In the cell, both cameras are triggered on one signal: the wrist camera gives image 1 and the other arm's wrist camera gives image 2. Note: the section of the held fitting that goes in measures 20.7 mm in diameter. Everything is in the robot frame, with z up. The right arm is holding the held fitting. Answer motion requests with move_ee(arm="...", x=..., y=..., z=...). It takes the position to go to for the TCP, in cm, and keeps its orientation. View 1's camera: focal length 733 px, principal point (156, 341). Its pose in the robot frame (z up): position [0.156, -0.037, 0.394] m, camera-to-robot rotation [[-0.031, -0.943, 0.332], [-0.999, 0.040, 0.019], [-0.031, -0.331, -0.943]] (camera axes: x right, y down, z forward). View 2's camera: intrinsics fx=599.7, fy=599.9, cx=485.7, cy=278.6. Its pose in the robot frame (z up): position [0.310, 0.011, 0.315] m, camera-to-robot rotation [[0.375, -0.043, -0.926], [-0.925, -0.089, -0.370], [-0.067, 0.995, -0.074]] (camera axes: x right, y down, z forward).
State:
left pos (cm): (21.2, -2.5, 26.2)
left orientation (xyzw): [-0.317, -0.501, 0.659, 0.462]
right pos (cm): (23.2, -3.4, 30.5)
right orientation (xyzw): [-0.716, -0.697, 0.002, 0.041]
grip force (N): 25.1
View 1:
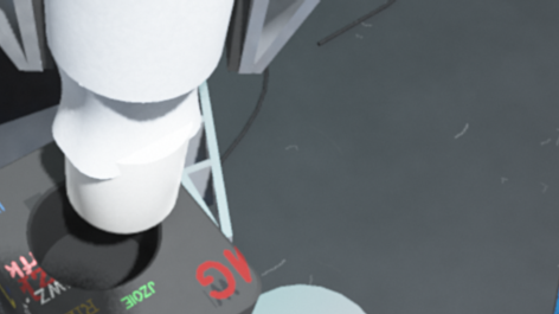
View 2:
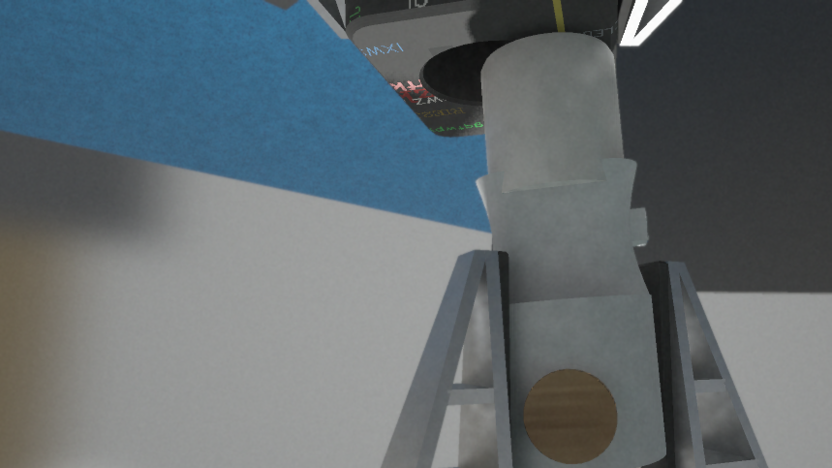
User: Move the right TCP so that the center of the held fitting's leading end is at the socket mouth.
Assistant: move_ee(arm="right", x=22.3, y=-2.9, z=30.5)
